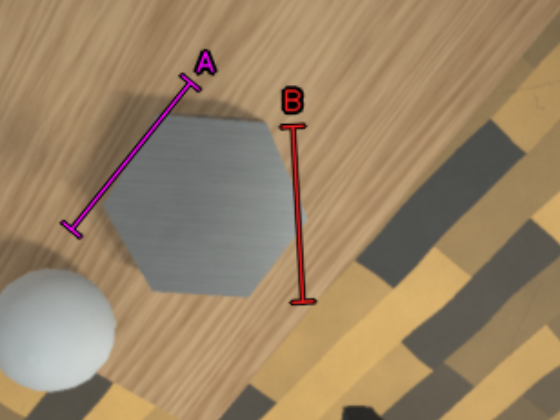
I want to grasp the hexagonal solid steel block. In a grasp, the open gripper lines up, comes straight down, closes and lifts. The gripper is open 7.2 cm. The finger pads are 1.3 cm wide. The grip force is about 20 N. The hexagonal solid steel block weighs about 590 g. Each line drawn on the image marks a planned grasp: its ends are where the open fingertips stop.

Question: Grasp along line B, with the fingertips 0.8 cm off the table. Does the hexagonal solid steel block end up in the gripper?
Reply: No
